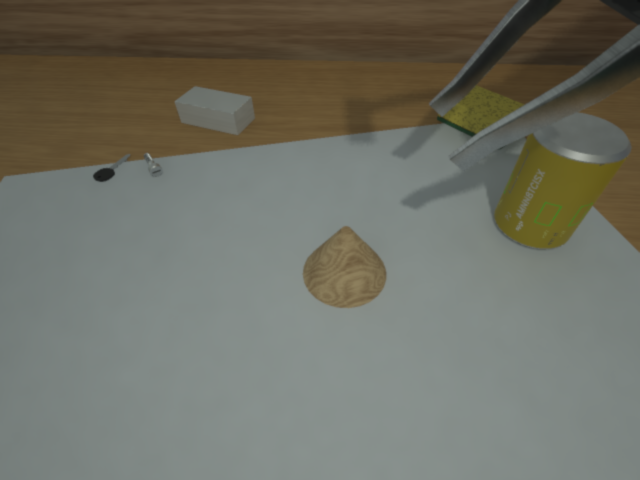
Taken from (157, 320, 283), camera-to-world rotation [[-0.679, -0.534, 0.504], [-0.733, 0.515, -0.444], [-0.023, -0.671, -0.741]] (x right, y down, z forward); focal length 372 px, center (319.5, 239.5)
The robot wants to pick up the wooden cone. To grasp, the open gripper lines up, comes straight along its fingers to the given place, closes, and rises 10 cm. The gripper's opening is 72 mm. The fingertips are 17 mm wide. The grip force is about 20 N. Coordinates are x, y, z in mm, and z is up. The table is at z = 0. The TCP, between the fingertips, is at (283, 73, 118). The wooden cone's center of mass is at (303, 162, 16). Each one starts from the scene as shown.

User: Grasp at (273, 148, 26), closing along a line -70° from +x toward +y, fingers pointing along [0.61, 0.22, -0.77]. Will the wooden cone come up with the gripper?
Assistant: No

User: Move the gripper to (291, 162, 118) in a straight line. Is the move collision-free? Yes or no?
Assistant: Yes

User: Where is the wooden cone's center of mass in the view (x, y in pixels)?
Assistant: (344, 261)

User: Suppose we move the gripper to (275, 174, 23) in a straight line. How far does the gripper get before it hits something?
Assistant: About 127 mm
